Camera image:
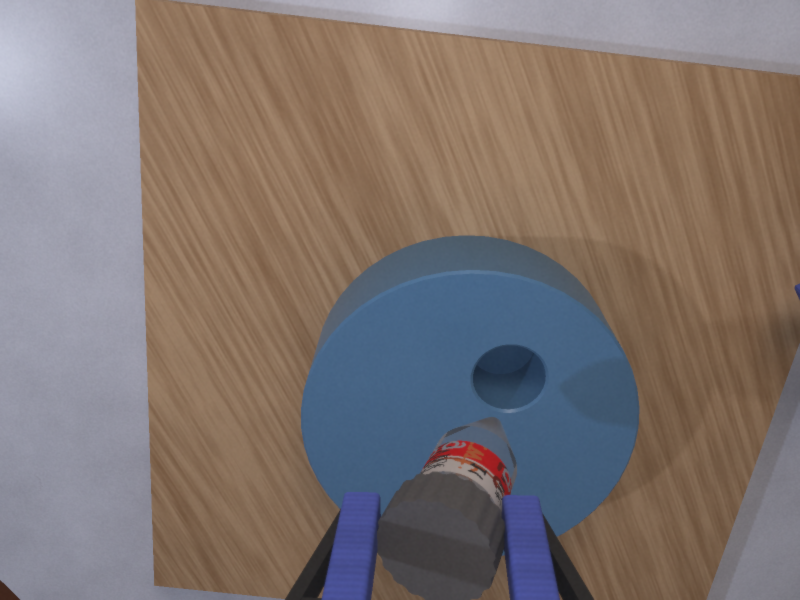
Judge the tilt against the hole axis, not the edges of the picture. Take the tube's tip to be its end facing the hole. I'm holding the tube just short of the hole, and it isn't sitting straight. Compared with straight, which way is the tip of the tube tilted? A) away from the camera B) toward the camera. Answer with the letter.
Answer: A

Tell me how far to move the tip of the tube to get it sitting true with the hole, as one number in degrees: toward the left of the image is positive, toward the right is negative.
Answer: 18°

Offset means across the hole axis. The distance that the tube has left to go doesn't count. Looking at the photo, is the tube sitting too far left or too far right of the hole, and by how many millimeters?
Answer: Too far left, 6.1 mm
